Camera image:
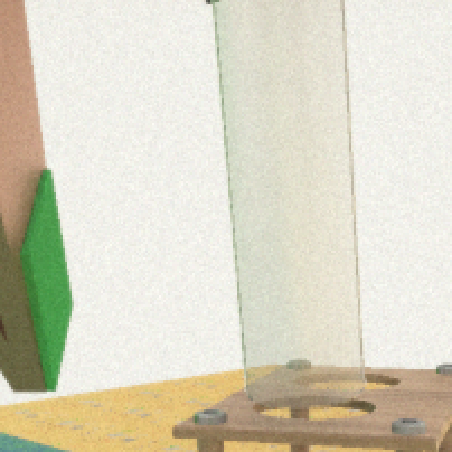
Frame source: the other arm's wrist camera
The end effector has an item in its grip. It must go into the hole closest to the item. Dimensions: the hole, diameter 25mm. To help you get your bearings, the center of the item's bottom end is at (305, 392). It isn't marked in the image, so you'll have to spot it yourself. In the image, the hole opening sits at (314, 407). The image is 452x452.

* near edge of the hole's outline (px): (314, 419)
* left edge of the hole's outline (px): (252, 407)
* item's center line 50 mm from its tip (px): (287, 140)
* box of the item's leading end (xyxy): [252, 374, 359, 411]
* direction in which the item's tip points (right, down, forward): [0.08, 0.96, 0.27]
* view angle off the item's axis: 71°
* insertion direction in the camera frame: [0.01, 0.99, 0.11]
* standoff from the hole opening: 3 mm

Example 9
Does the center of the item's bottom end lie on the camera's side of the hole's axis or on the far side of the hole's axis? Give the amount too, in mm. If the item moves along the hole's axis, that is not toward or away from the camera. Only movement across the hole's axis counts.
Hard to tell from this view: probably between 10 mm to the camera's side and 1 mm to the far side. A closer look or another angle would help.

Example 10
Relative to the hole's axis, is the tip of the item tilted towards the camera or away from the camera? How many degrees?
away, 10°

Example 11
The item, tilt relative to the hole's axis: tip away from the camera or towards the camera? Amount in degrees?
away, 10°
